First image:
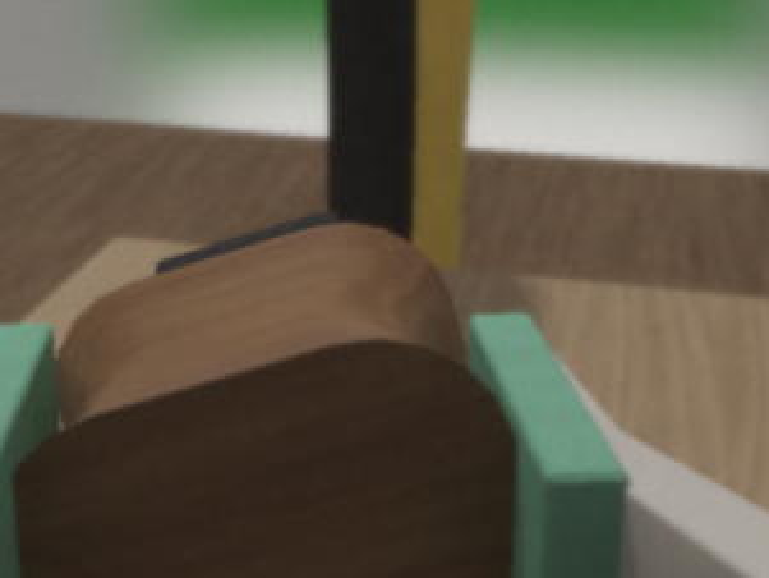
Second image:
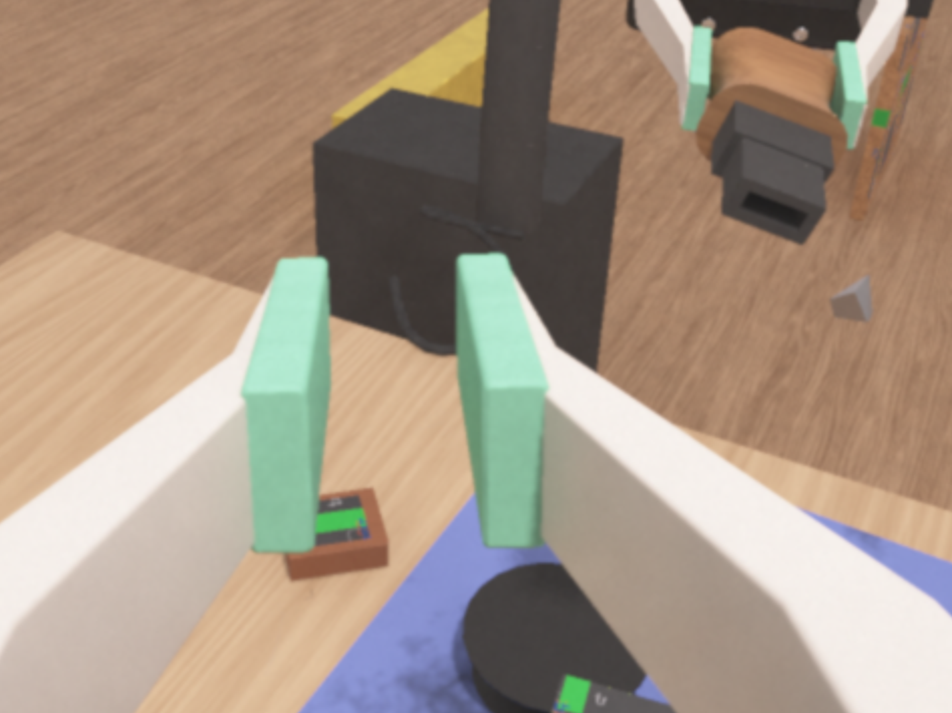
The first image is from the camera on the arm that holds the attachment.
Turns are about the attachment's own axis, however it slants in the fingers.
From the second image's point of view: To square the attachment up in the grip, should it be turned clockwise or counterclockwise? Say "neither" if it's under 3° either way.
counterclockwise
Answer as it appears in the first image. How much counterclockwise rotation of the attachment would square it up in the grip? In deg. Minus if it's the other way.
-16
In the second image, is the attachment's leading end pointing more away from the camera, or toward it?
toward
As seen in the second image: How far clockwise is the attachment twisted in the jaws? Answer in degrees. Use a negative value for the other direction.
16
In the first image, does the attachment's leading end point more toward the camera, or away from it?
away
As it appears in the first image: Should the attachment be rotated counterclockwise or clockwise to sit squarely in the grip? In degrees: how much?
16° clockwise
